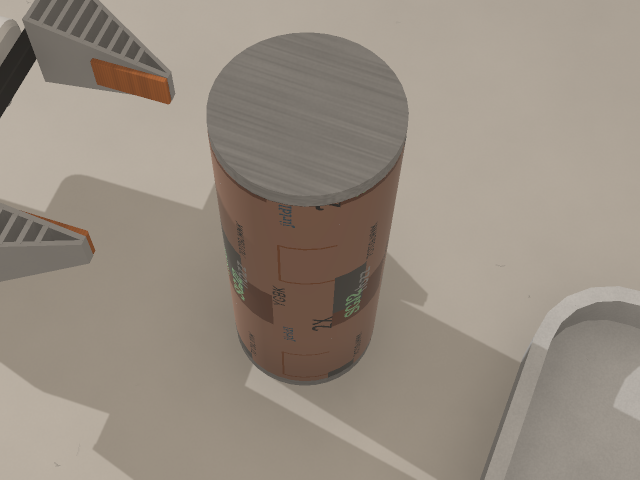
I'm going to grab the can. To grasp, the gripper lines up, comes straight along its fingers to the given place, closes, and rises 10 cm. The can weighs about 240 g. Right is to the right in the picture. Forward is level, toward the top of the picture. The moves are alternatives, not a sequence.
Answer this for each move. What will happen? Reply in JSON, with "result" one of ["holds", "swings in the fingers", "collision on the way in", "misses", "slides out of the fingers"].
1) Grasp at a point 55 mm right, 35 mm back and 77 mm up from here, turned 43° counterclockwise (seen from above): {"result": "holds"}
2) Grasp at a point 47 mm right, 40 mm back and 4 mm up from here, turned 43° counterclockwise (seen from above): {"result": "slides out of the fingers"}
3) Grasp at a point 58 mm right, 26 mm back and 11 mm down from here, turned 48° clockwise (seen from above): {"result": "holds"}
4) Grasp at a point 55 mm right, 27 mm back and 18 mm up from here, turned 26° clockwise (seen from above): {"result": "holds"}
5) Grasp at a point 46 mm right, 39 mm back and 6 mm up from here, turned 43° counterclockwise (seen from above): {"result": "slides out of the fingers"}
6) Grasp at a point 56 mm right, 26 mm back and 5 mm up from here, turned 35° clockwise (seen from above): {"result": "holds"}
